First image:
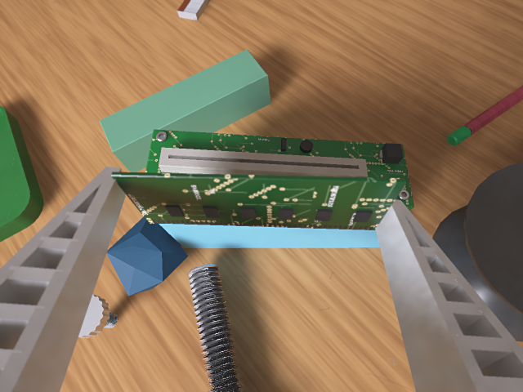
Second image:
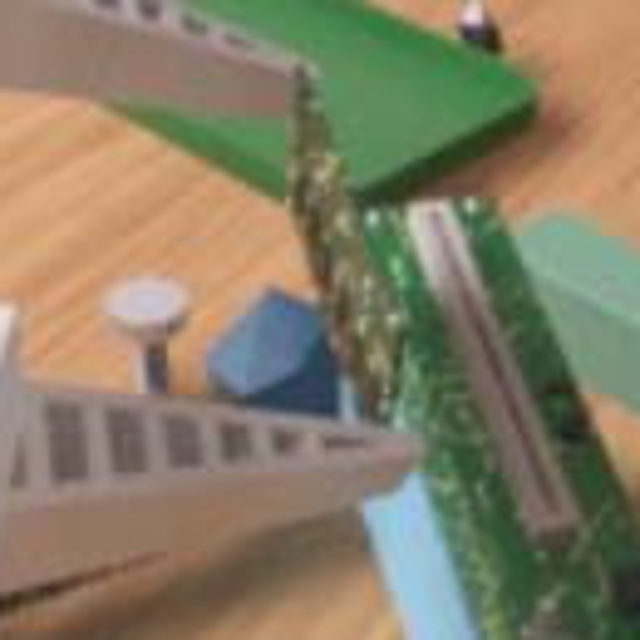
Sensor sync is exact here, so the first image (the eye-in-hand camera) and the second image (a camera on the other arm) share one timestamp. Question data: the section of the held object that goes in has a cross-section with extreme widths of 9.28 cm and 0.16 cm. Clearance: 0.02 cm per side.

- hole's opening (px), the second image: [488, 349]
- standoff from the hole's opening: 11.1 mm
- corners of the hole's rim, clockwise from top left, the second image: [431, 218], [439, 217], [556, 503], [547, 505]
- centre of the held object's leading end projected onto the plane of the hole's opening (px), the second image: [329, 363]
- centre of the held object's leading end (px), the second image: [331, 330]
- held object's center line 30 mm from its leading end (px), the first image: [256, 189]
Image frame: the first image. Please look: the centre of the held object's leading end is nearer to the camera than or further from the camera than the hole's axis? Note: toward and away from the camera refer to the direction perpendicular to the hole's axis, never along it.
nearer
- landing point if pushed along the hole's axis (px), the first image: [257, 233]
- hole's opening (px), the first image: [264, 161]
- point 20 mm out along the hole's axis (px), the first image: [268, 138]
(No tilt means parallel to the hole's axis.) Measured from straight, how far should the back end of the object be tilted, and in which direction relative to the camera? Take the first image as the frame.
2°, toward the camera
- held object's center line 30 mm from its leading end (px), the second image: [342, 216]
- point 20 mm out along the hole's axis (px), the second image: [500, 287]
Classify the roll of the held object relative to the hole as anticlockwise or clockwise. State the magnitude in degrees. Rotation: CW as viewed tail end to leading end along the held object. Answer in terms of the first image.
clockwise, 2°
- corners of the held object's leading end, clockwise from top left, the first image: [155, 220], [368, 226], [368, 230], [154, 223]
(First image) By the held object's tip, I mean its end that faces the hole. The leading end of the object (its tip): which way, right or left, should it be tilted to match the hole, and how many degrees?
Left, 7°
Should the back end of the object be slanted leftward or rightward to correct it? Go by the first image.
It should be slanted rightward.
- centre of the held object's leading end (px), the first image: [259, 225]
